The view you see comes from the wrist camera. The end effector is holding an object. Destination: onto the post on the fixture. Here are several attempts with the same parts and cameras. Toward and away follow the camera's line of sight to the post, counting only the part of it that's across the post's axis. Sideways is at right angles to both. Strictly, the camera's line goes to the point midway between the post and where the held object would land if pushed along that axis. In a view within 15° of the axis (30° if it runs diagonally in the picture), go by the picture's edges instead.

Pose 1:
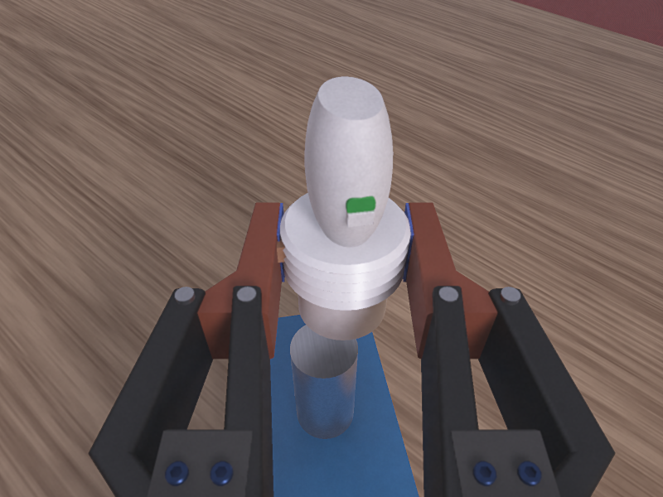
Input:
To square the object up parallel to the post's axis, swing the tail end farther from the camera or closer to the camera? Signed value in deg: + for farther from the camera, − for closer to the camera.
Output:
-1
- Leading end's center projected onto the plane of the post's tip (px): (341, 339)
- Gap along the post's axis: 20.5 mm

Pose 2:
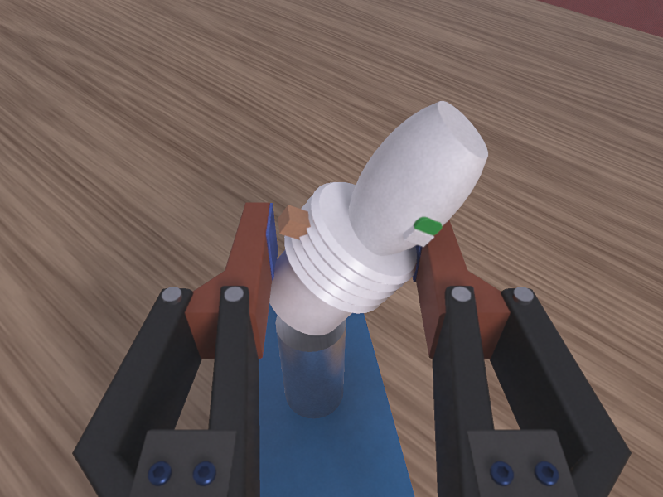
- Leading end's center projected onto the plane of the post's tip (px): (305, 321)
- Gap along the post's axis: 13.9 mm

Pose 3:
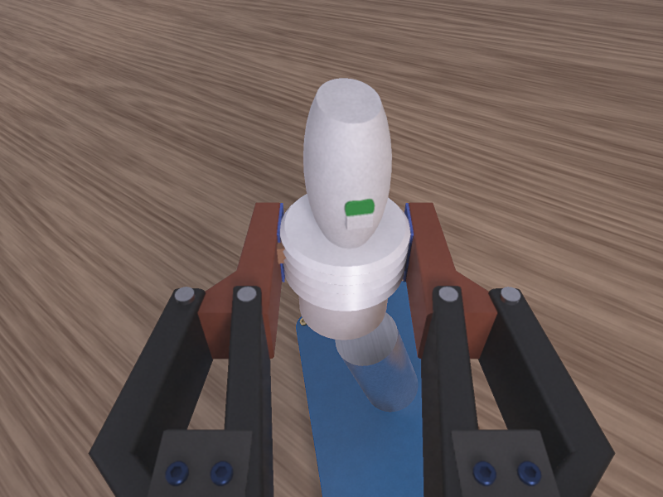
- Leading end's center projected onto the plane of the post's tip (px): (363, 342)
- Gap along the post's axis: 28.6 mm

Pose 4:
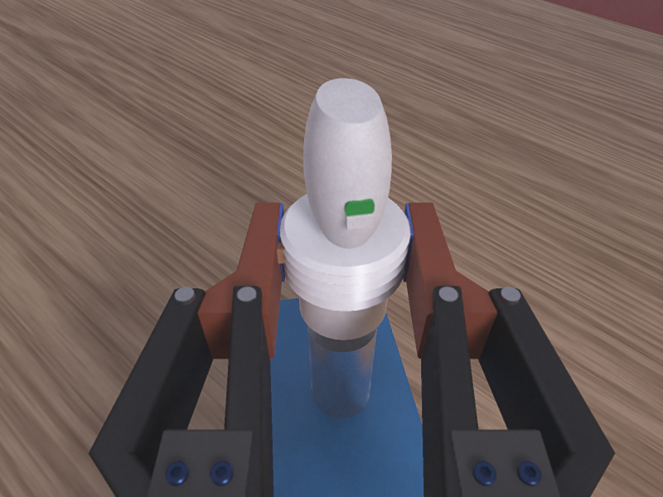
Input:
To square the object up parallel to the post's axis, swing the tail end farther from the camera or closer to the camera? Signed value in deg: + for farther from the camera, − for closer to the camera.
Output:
0
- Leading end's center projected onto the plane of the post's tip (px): (342, 322)
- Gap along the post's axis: 10.4 mm
